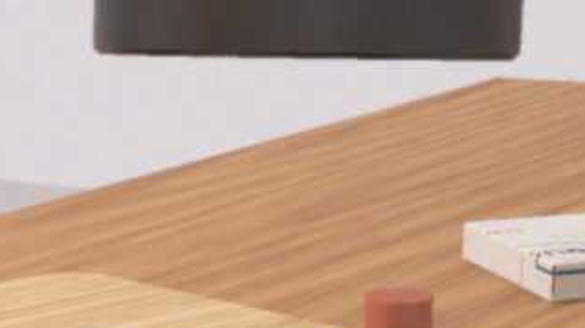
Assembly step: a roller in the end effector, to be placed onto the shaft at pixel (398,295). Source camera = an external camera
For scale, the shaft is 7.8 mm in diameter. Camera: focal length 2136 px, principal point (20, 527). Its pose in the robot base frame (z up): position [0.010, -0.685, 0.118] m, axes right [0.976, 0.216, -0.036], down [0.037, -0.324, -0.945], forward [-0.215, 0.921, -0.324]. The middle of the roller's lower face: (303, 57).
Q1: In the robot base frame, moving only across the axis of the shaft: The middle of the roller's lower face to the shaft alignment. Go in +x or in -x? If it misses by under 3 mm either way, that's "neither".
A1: +x
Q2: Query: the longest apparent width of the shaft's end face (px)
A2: 70
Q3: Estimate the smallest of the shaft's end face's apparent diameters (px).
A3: 15
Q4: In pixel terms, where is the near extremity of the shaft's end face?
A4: (398, 303)
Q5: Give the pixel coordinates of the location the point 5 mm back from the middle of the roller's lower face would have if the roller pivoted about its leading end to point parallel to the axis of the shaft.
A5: (304, 15)
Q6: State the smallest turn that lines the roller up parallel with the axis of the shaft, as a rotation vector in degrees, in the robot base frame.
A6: [6, -1, 0]
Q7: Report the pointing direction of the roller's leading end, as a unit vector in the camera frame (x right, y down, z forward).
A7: [-0.01, 0.97, 0.22]
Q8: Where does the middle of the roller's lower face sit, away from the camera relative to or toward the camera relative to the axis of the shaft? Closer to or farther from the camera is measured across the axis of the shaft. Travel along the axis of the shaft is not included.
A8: away
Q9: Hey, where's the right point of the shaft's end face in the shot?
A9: (433, 295)
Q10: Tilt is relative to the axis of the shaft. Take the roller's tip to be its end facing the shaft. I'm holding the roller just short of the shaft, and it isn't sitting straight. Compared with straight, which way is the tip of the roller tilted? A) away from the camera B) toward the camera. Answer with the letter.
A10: B
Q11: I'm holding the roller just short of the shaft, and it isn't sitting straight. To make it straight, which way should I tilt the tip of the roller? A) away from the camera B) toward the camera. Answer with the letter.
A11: A
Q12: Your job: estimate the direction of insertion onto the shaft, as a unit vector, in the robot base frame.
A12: [0.00, 0.00, -1.00]
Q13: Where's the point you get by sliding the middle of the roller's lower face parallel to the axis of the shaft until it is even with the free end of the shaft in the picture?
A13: (302, 250)
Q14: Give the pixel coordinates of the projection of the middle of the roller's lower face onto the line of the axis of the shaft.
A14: (403, 83)
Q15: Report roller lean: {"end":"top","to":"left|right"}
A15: {"end":"top","to":"right"}
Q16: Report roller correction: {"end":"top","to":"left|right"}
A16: {"end":"top","to":"left"}
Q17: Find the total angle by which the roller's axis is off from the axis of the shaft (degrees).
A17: 7
